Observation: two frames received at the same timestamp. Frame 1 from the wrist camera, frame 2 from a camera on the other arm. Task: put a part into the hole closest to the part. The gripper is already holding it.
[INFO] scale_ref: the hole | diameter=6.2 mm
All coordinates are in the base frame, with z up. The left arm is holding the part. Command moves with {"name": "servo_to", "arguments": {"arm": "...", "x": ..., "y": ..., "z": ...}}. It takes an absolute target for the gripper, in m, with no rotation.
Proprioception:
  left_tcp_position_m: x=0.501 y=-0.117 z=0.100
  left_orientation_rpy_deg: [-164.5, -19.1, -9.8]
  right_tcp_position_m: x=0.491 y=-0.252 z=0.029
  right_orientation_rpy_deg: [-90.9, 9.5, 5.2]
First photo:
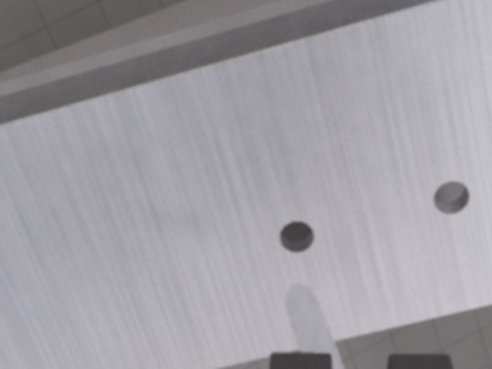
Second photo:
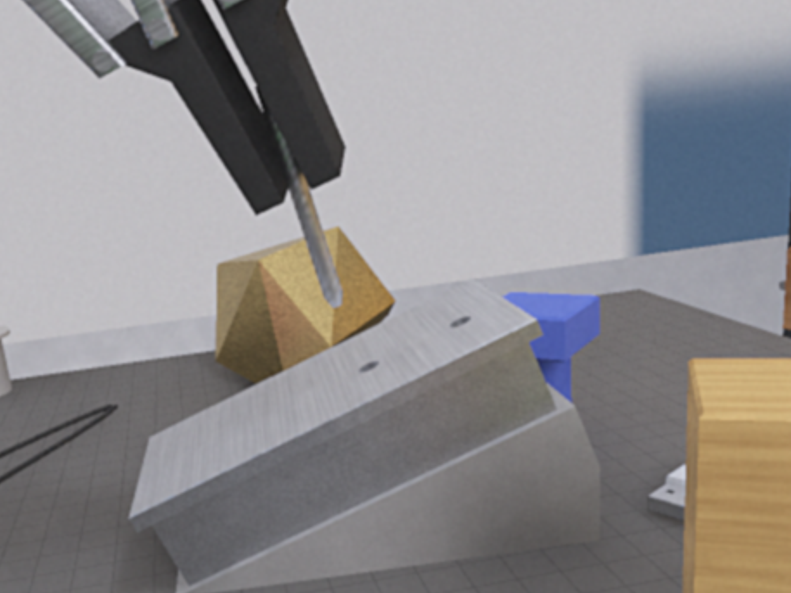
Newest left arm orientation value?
[-164.5, -19.1, -9.8]

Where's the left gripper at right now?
x=0.501 y=-0.117 z=0.100
